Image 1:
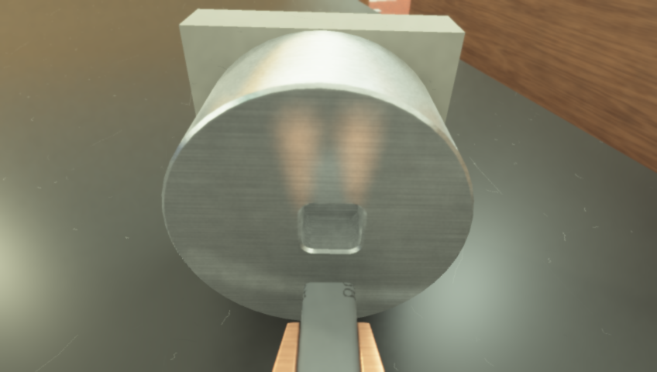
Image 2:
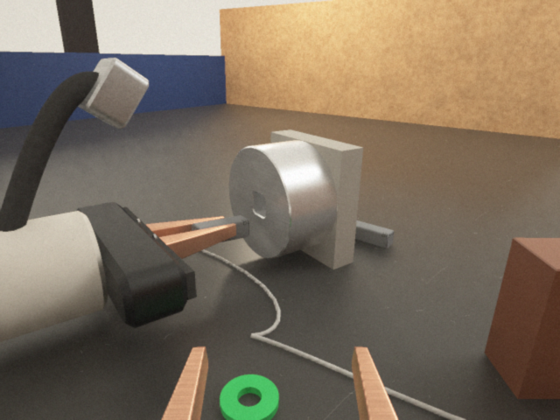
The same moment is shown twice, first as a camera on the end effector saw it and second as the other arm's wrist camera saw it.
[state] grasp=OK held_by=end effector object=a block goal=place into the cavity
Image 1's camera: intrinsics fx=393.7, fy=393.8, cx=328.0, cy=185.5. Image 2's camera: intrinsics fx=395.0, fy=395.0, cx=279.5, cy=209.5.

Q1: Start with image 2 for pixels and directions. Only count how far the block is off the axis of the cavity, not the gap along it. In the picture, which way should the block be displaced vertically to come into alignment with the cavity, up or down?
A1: Up

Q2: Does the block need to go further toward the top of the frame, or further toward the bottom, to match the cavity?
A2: Further toward the top

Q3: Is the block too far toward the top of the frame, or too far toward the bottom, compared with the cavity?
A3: Too far toward the bottom

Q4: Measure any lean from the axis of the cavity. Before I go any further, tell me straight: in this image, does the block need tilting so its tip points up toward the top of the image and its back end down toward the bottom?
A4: Yes

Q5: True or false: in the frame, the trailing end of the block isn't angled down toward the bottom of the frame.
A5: True

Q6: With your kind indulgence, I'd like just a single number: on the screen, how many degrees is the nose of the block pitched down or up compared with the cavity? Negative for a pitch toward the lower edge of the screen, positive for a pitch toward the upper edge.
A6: -3°

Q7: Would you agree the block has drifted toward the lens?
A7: No

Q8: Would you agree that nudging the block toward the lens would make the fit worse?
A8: No

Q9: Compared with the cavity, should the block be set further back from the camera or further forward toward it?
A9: Further forward
